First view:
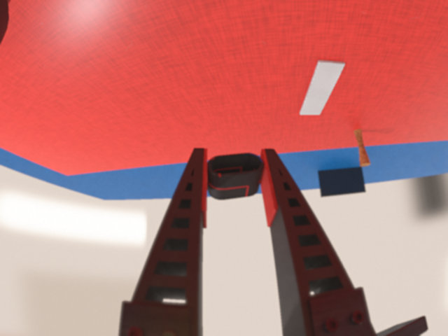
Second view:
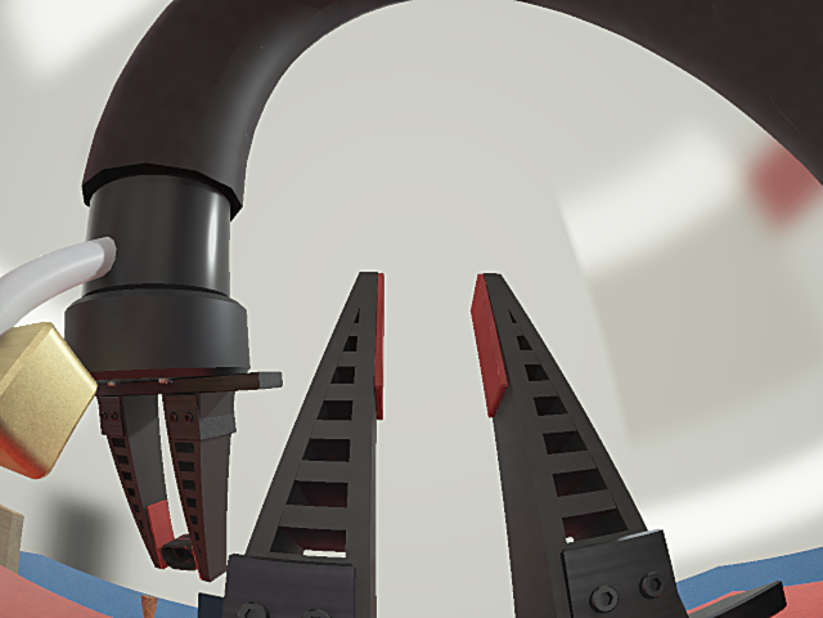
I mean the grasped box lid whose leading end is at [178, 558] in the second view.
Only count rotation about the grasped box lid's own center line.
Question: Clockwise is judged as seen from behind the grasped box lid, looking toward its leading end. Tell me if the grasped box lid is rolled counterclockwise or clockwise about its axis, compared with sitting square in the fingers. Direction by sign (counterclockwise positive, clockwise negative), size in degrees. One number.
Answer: -8.8
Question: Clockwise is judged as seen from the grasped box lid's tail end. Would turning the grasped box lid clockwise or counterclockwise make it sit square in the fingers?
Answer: Counterclockwise
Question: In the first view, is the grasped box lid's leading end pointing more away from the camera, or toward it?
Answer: Toward
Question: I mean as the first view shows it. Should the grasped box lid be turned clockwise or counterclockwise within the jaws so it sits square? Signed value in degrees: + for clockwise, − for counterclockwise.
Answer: 8.8
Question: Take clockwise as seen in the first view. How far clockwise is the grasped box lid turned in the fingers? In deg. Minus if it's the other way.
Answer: -8.8
